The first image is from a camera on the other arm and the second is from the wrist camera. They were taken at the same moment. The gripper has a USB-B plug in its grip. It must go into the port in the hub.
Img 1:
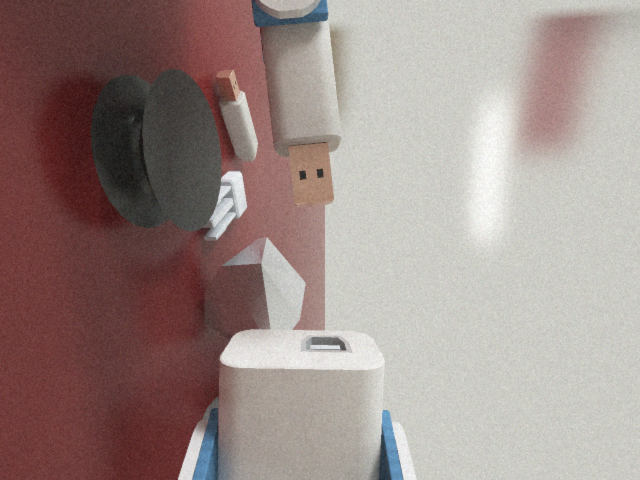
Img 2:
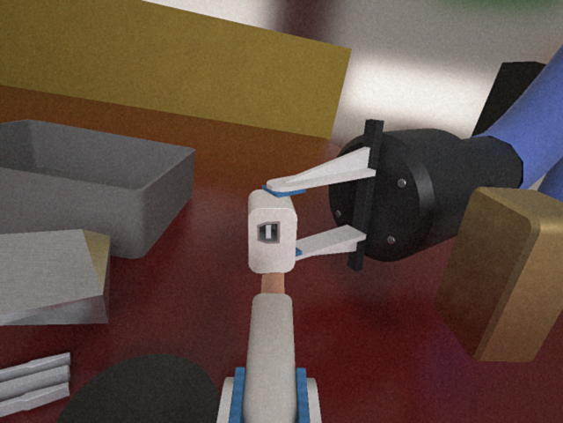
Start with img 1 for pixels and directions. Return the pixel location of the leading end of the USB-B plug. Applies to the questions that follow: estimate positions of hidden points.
(314, 204)

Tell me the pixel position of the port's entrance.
(325, 343)

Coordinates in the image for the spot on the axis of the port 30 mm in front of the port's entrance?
(330, 204)

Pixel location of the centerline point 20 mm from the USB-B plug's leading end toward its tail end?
(303, 111)

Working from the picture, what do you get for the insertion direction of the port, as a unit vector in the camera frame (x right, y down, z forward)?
[-0.03, 1.00, 0.06]

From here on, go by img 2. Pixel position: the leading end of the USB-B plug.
(272, 280)

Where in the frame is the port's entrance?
(268, 232)

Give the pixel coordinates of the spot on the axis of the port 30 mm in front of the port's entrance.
(273, 272)

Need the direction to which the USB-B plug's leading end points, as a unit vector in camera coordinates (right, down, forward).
[-0.01, -0.51, 0.86]

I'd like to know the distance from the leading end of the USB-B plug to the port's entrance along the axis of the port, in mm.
29.8 mm

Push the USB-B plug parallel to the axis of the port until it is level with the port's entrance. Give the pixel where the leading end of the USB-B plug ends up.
(268, 239)

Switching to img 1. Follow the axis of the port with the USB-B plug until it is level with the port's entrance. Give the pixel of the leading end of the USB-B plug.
(309, 342)

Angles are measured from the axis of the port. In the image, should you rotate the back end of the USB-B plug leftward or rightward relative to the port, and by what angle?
Rightward, 8°

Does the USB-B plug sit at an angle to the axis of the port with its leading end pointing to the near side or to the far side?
Near side

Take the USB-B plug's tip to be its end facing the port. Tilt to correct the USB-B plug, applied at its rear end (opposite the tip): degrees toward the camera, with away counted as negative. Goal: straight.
4°
